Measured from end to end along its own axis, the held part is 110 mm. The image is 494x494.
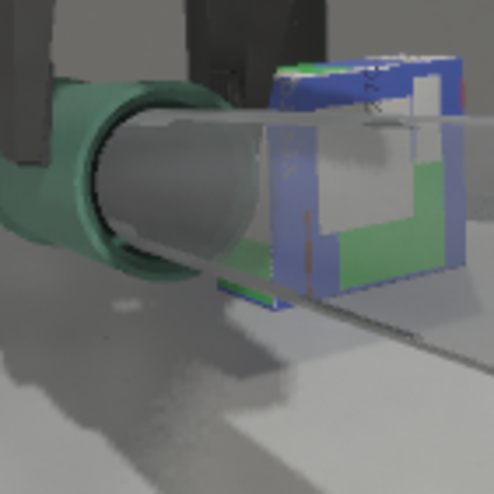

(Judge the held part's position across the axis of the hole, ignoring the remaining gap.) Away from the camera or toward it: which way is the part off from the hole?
toward
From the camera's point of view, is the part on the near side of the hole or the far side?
The near side.
